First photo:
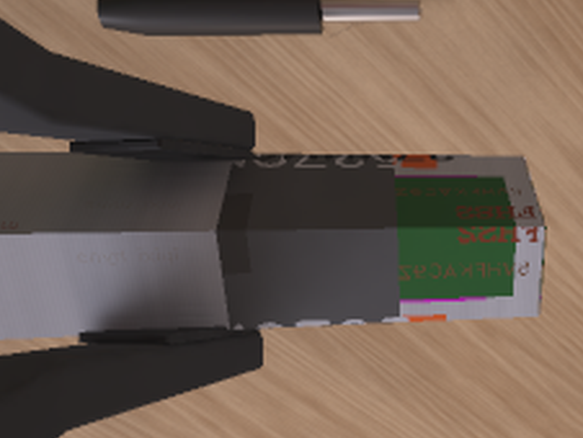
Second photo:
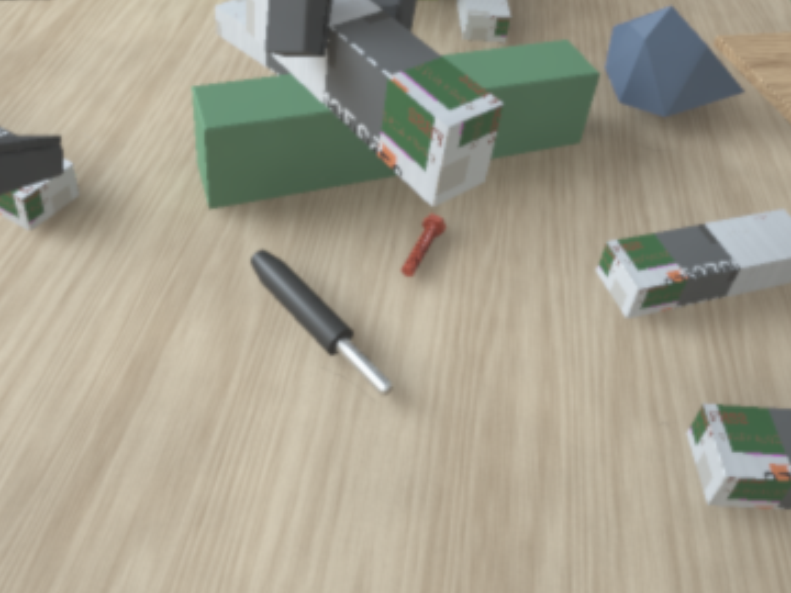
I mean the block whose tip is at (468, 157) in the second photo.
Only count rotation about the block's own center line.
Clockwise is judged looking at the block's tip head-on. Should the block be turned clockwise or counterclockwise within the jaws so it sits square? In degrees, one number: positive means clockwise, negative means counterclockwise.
30.8
